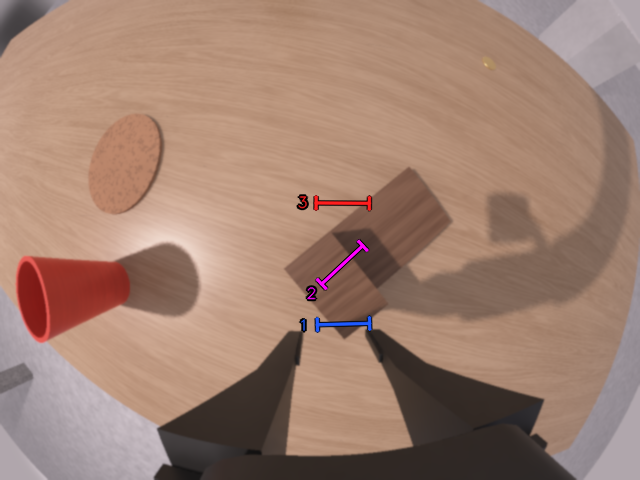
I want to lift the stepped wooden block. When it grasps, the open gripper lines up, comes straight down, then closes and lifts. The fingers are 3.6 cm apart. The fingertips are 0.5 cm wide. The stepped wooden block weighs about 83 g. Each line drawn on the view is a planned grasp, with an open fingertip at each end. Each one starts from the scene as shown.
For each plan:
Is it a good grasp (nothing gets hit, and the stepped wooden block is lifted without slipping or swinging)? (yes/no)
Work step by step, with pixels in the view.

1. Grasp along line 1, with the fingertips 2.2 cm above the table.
Open fingertips: (317, 324) and (369, 323)
Way in: clear.
The fingers overlap it by 2.8 cm from their tips.
They meet a corner or a slope.
That's too steep for friction to hold.
Answer: no

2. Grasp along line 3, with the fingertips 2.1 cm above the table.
Open fingertips: (316, 202) and (369, 203)
Way in: clear.
Between the pads: nothing. They close 1.0 cm short of it.
Answer: no
